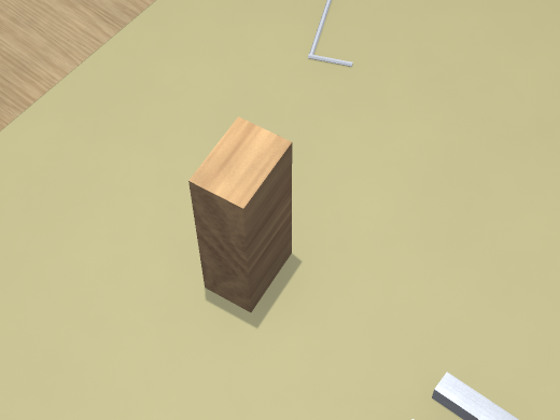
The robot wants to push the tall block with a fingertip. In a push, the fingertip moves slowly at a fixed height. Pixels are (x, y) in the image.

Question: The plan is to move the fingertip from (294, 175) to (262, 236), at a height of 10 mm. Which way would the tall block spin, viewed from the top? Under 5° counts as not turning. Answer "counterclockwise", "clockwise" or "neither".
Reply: neither
